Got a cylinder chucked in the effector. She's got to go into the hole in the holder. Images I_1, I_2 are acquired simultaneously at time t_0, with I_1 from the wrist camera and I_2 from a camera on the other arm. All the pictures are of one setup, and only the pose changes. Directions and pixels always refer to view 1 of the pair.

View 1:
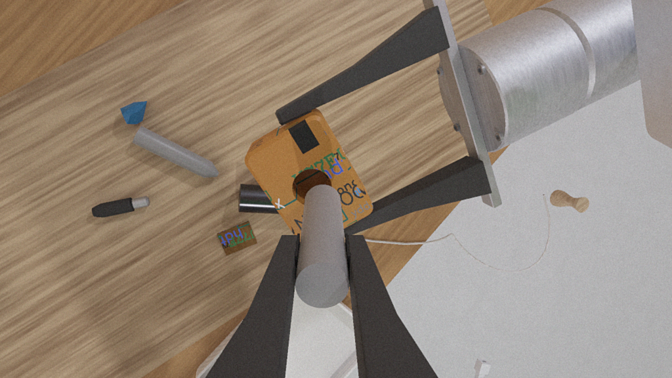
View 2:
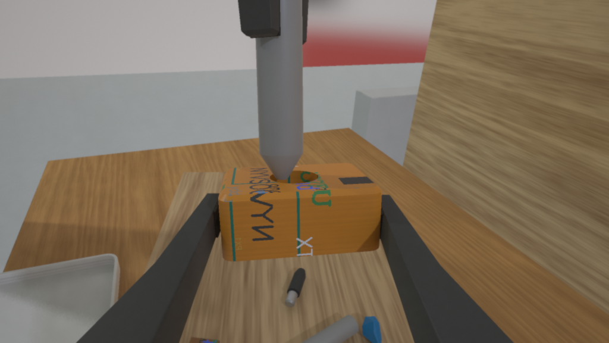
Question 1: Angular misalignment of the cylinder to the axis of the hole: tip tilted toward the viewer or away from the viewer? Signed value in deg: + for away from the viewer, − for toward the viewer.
-1
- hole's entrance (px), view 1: [312, 187]
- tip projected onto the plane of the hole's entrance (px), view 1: [322, 193]
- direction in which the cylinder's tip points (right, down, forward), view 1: [-0.02, -0.37, 0.93]

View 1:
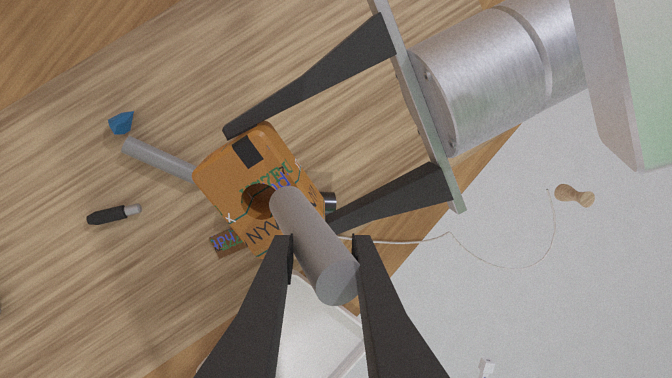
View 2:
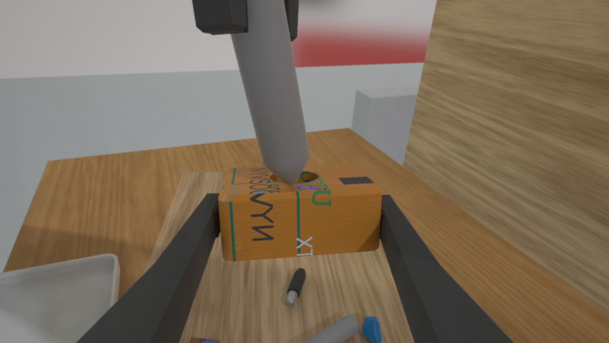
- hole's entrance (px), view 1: [260, 201]
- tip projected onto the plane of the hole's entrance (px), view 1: [282, 194]
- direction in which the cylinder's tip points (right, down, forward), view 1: [-0.35, -0.35, 0.87]
